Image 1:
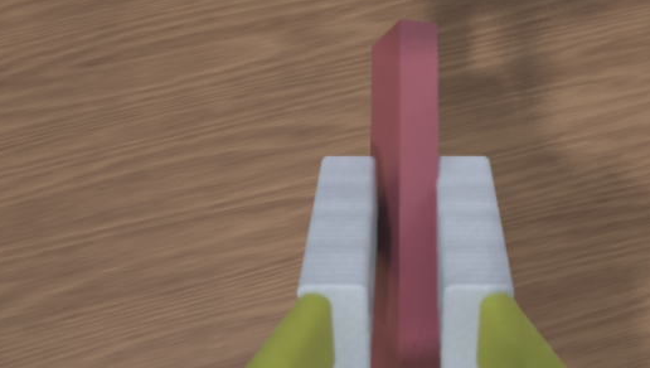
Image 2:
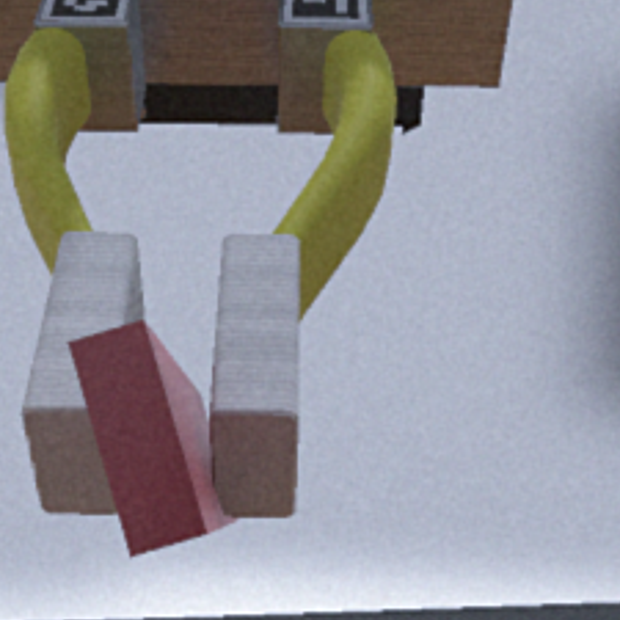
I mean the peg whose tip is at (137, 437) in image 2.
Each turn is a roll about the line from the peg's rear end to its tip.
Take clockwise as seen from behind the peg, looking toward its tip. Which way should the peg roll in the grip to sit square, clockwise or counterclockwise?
Counterclockwise
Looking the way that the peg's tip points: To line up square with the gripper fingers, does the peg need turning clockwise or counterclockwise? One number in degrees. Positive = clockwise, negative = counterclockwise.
-18
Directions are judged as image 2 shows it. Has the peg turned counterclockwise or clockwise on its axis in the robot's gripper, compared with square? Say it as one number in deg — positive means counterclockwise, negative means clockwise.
18
